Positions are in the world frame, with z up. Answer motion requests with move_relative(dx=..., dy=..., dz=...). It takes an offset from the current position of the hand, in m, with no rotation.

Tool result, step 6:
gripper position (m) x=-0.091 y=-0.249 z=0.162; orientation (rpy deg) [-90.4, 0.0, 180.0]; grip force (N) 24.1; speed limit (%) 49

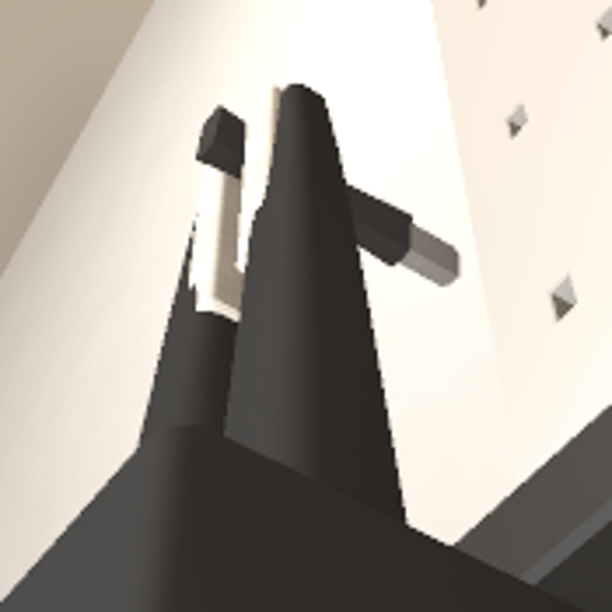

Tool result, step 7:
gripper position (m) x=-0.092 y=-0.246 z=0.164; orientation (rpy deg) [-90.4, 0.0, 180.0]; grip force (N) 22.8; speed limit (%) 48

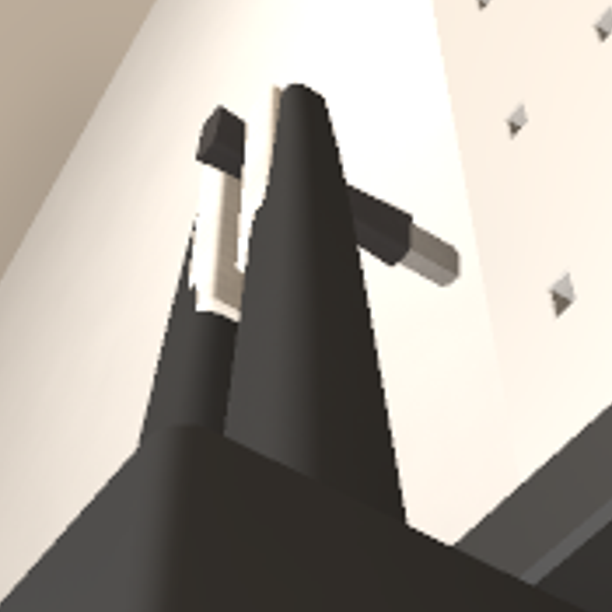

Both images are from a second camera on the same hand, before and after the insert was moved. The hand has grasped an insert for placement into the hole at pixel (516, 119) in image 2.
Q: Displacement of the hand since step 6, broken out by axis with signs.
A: x=-0.001 y=0.003 z=0.002
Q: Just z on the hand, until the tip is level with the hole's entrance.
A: move_relative(dx=0.000, dy=0.000, dz=-0.002)
